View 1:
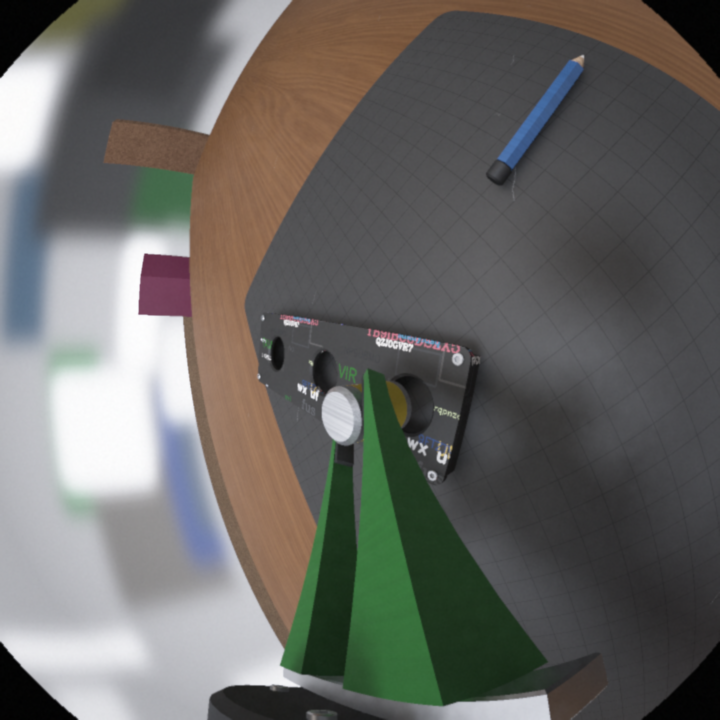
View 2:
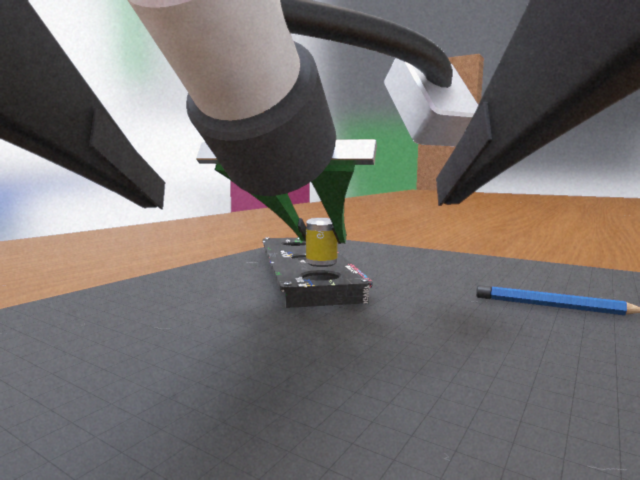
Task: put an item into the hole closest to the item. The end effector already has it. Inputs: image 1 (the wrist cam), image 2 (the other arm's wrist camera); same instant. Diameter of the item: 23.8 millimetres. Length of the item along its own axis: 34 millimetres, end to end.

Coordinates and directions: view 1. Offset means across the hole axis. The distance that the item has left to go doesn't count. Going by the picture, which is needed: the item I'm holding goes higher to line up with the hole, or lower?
lower
